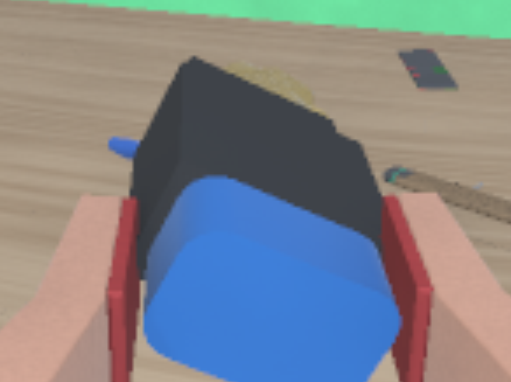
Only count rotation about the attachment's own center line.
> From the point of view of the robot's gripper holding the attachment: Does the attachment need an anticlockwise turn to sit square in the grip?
Yes
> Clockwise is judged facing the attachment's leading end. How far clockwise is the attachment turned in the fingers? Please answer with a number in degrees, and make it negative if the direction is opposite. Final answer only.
-26
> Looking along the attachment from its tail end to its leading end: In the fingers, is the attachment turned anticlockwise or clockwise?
Clockwise
